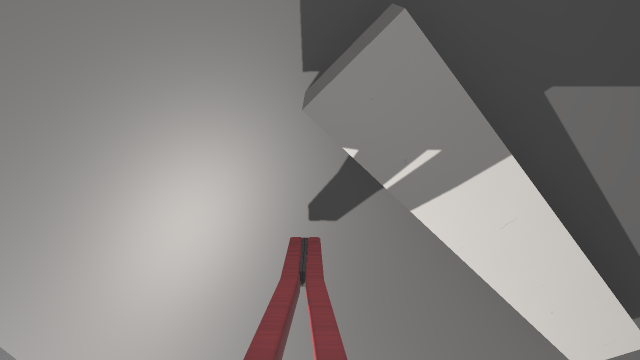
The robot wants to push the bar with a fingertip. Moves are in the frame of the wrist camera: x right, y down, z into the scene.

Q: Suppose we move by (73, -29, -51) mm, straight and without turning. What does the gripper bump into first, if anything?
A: Nothing

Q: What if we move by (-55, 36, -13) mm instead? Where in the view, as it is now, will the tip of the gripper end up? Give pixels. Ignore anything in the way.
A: (184, 330)

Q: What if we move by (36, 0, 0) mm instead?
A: (376, 245)
